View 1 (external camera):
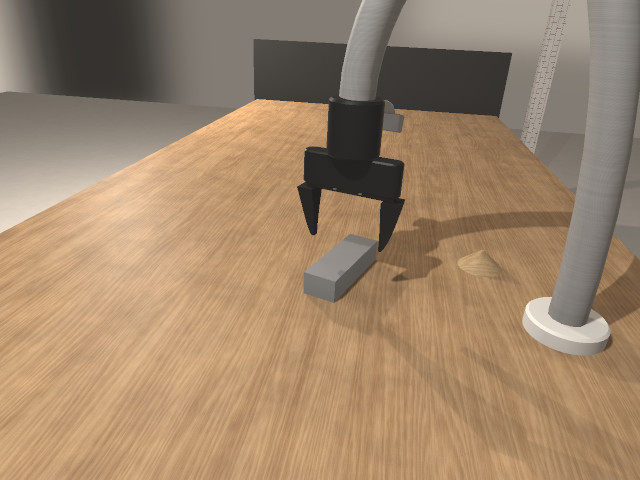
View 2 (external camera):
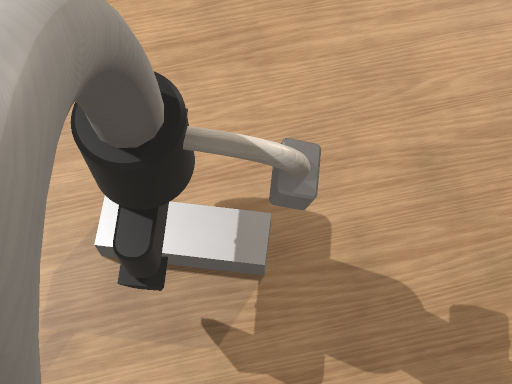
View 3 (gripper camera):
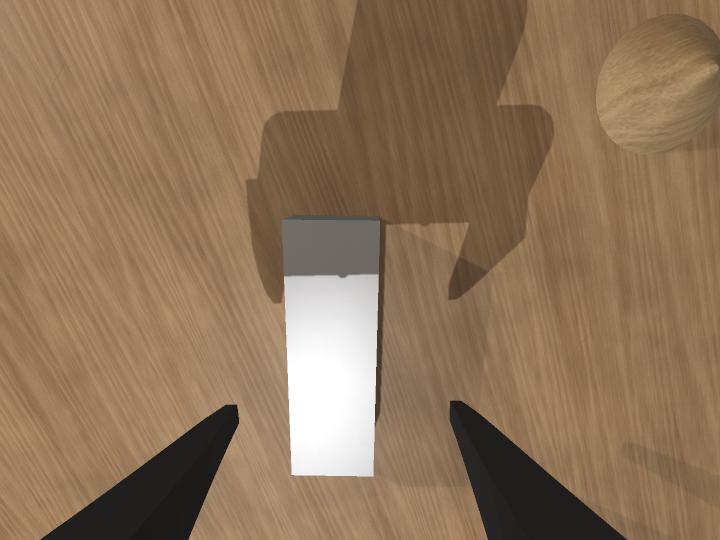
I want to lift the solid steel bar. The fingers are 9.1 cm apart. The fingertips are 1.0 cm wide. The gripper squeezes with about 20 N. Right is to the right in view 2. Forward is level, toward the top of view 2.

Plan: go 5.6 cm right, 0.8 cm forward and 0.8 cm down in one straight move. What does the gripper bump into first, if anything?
Nothing
